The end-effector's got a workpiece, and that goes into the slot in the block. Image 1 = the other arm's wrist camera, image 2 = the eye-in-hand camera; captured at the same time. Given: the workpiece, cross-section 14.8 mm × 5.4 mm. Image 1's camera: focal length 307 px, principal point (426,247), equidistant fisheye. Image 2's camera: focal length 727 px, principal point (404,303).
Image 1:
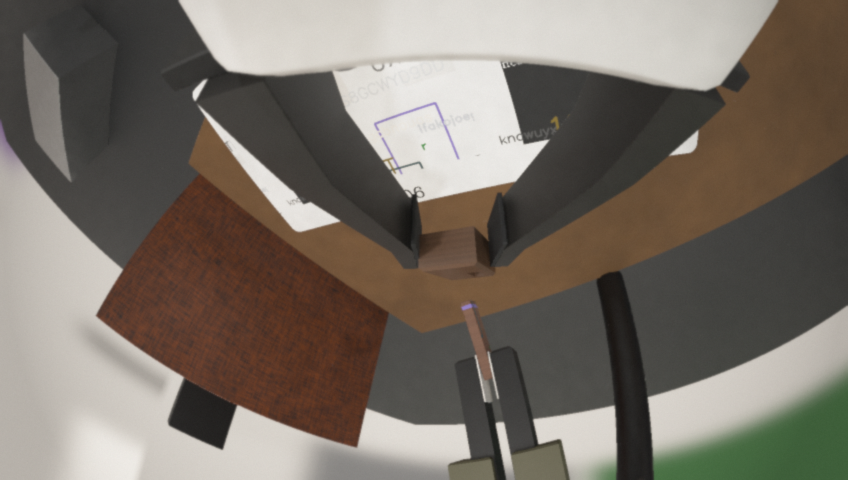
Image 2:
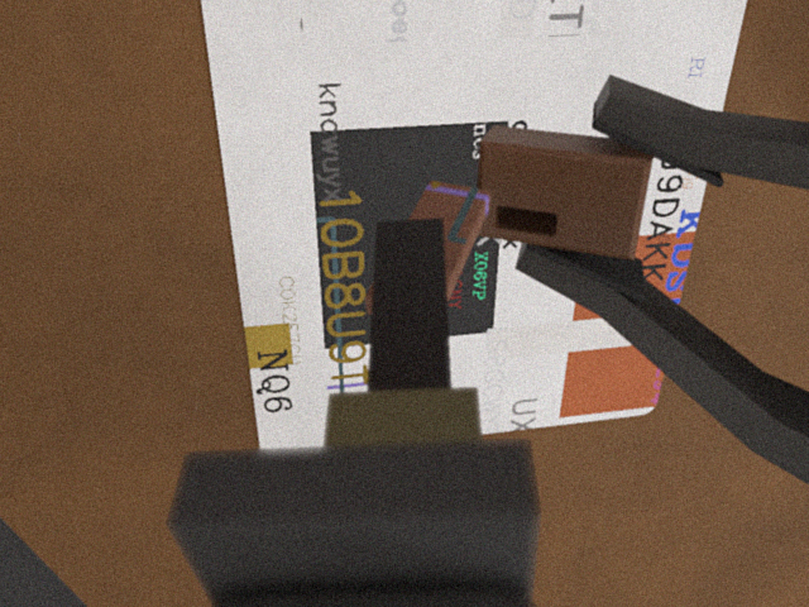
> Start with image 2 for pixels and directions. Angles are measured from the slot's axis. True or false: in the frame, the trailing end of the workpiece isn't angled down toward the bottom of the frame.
False

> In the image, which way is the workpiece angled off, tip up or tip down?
Tip up

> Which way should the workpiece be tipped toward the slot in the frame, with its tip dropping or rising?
dropping

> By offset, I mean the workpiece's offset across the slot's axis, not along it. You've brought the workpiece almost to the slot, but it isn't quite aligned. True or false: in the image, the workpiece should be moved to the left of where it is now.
False

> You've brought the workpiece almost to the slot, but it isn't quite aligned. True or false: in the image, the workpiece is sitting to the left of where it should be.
True

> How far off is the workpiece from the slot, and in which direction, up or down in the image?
10 mm up

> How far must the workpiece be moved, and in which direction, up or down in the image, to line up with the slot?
10 mm down

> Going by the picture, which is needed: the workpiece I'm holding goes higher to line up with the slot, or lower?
lower

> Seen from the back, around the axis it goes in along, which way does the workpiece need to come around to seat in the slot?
Counterclockwise

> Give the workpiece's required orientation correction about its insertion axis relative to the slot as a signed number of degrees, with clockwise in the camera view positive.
-2.6°

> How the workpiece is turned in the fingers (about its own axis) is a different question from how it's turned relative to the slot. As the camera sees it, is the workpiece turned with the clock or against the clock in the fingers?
with
